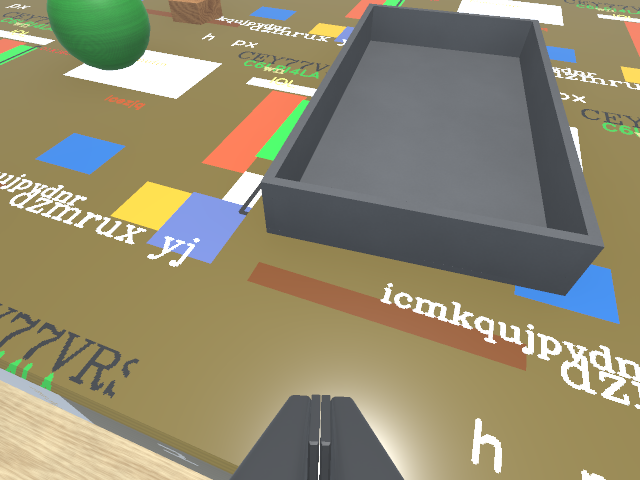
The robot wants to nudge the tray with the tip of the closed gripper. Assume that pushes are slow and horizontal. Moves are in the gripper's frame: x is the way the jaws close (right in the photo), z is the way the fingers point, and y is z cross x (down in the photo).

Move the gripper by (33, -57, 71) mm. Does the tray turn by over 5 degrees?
No

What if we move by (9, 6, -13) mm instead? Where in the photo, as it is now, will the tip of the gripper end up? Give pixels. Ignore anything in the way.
(357, 469)
